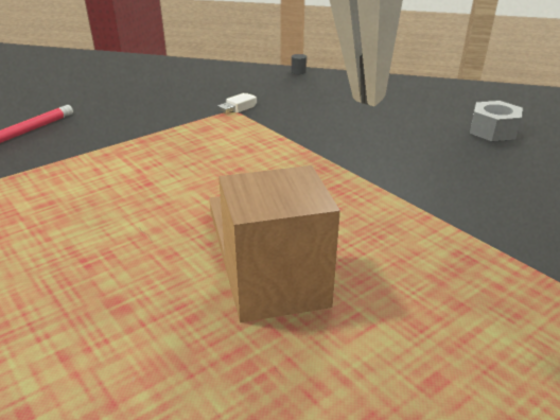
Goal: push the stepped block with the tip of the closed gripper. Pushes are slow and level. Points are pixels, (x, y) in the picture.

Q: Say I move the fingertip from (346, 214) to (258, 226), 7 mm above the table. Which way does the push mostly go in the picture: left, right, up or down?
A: left

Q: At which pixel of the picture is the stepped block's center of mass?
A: (272, 239)

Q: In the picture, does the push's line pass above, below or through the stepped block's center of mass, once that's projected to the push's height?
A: Above it

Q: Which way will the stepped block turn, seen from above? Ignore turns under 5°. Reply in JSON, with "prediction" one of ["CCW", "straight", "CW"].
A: {"prediction": "CCW"}
